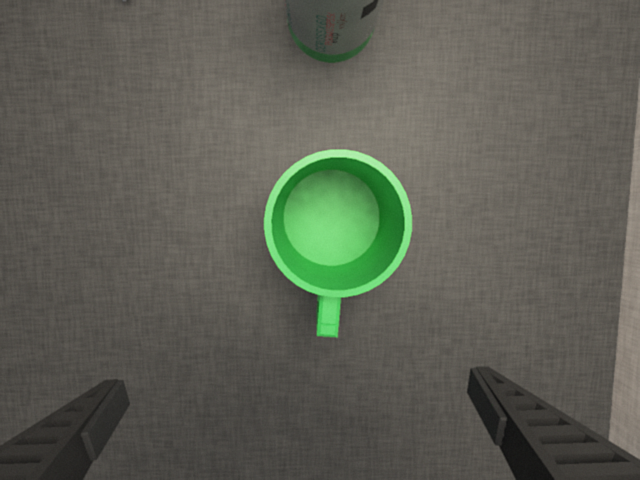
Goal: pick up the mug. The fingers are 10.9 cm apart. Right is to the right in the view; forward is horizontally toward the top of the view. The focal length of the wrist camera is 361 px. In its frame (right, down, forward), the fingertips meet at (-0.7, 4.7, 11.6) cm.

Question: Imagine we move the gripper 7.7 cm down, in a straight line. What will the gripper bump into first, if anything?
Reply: Nothing

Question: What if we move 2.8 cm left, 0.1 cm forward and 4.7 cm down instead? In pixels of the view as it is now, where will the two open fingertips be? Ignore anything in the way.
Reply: (117, 334) and (361, 326)

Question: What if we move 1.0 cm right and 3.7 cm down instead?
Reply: (197, 345) and (456, 337)

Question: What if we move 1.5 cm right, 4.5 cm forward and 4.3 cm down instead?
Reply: (208, 238) and (464, 230)
